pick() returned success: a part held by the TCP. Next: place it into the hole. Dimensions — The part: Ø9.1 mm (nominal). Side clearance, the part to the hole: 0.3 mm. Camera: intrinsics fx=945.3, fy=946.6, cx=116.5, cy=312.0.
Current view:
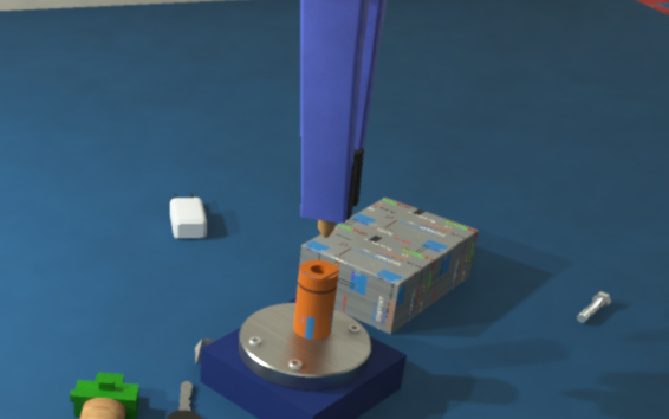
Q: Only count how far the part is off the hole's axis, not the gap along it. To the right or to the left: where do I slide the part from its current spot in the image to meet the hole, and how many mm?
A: To the left, 1 mm

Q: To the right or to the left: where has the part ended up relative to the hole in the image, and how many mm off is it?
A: To the right, 1 mm
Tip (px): (325, 236)
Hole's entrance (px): (319, 269)
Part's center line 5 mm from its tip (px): (326, 228)
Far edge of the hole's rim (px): (319, 265)
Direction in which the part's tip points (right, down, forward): [0.04, 0.85, 0.53]
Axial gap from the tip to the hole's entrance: 19 mm
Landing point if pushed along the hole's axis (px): (322, 267)
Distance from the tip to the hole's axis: 3 mm
